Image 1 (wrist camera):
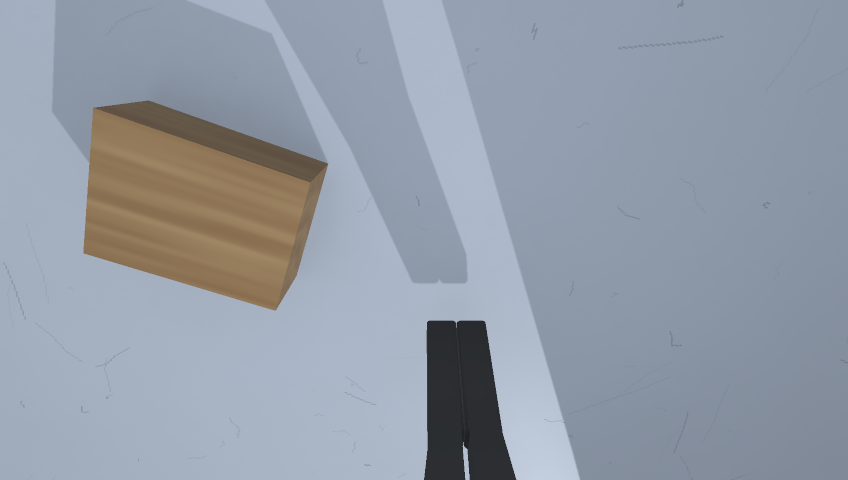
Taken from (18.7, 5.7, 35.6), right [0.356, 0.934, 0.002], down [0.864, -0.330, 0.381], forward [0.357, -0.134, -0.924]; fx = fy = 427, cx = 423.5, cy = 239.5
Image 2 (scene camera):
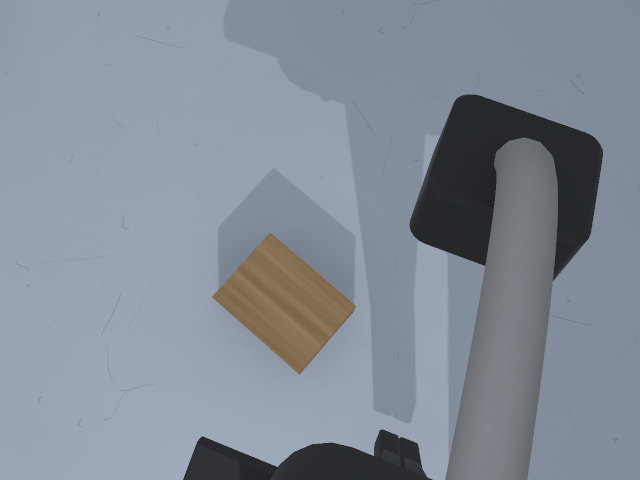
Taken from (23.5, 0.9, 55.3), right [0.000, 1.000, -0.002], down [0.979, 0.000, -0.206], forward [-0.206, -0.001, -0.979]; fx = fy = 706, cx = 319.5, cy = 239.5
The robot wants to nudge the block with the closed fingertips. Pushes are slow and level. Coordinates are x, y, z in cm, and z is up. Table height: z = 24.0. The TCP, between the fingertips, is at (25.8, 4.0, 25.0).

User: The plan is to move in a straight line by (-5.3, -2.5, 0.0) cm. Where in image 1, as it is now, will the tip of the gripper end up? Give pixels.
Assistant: (295, 195)

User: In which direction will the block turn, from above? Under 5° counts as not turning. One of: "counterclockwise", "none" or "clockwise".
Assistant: counterclockwise

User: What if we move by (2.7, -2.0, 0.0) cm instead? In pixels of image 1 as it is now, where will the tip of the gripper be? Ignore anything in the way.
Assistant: (424, 413)

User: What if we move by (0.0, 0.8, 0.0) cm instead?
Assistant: (482, 320)
